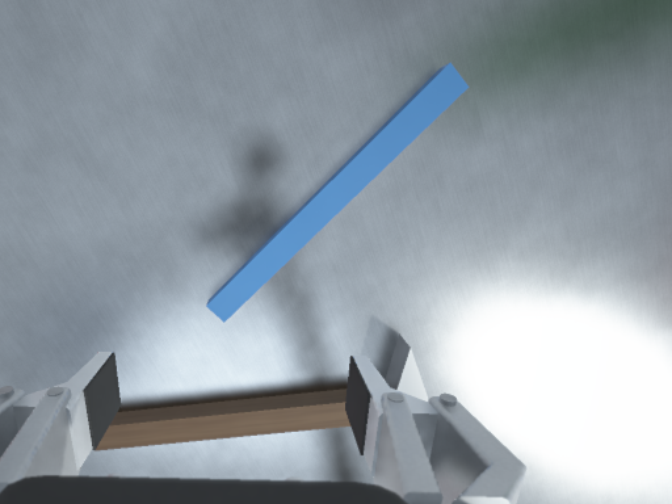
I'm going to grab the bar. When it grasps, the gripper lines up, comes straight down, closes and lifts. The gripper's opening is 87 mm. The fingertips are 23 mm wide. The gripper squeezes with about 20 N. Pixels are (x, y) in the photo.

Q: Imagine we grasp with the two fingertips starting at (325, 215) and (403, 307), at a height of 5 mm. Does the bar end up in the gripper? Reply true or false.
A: false
